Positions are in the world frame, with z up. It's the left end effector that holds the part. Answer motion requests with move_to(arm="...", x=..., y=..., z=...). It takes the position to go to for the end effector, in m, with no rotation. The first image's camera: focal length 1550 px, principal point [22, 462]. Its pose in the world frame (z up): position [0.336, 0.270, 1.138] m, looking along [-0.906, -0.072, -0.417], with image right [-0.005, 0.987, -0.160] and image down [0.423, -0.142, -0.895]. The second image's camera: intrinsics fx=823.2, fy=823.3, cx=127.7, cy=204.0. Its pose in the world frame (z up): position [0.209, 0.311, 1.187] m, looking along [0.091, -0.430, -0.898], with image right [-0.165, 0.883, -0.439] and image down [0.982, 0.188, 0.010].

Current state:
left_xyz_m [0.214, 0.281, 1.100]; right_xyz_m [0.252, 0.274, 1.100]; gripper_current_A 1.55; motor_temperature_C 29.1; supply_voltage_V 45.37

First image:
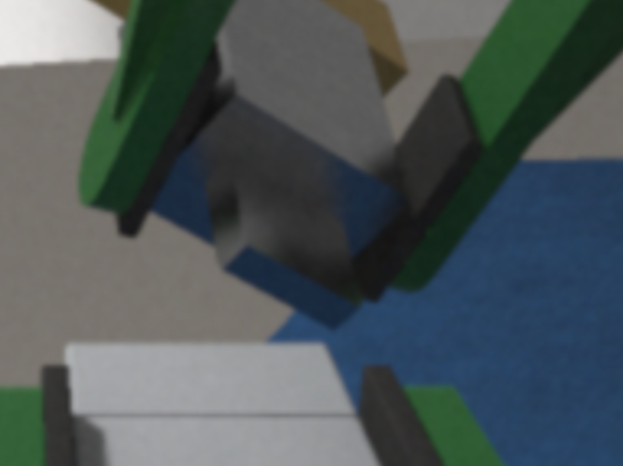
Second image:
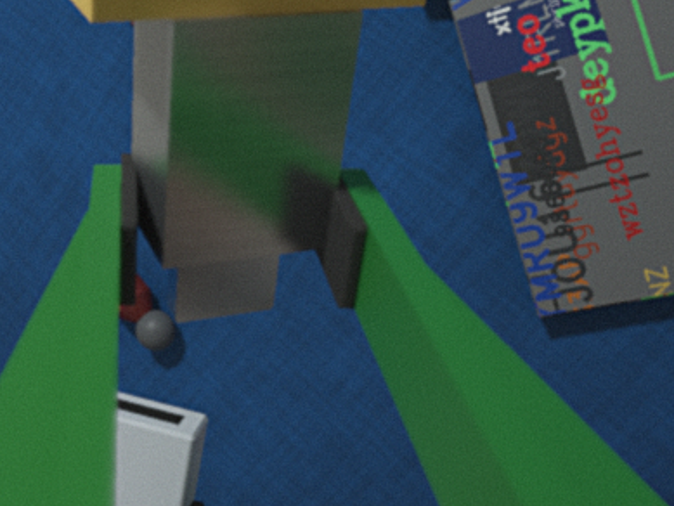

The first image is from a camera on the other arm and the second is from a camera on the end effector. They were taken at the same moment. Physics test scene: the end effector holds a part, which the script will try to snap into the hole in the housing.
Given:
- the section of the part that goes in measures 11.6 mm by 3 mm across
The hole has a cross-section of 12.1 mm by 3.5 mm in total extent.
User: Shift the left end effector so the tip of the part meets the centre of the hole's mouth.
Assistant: move_to(arm="left", x=0.229, y=0.272, z=1.099)

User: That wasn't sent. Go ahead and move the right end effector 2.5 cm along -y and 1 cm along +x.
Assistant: move_to(arm="right", x=0.262, y=0.249, z=1.100)
